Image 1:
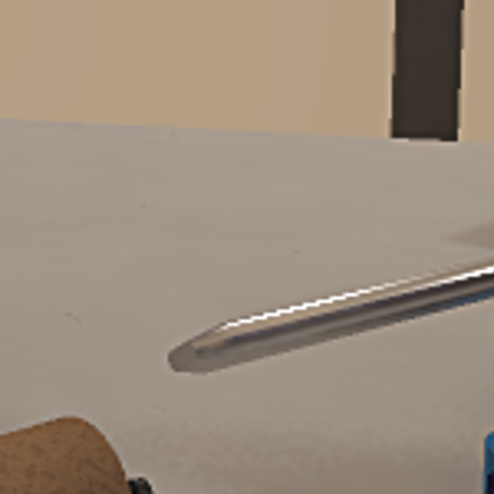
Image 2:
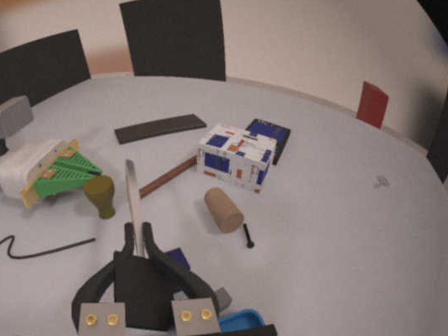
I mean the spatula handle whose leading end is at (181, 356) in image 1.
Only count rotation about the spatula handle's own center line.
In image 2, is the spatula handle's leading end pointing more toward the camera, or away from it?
away

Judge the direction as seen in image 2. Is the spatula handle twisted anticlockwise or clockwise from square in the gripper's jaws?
clockwise

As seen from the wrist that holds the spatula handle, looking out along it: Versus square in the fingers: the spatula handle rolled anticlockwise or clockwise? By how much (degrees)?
23° clockwise
